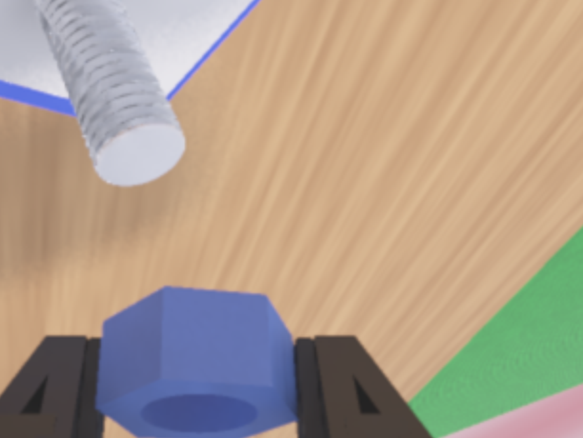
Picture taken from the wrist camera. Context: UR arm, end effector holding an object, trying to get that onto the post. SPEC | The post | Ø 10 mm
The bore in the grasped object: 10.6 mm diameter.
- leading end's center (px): [199, 326]
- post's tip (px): [142, 158]
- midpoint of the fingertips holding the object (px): [200, 348]
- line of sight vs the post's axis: 55°
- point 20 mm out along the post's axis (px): [213, 329]
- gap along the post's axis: 17.2 mm
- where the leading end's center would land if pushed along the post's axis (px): [142, 186]
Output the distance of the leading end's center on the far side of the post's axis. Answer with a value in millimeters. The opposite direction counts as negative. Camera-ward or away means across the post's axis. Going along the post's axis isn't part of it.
+5.0
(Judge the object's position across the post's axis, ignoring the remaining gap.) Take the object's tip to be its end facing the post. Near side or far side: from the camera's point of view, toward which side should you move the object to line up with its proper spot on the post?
Near side
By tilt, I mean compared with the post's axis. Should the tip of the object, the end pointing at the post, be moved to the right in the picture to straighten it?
No
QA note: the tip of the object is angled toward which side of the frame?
Right
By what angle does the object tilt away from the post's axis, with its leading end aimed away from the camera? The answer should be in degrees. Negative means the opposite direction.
+5
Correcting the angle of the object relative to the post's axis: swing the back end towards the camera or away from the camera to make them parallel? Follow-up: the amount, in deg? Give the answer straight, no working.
5° away
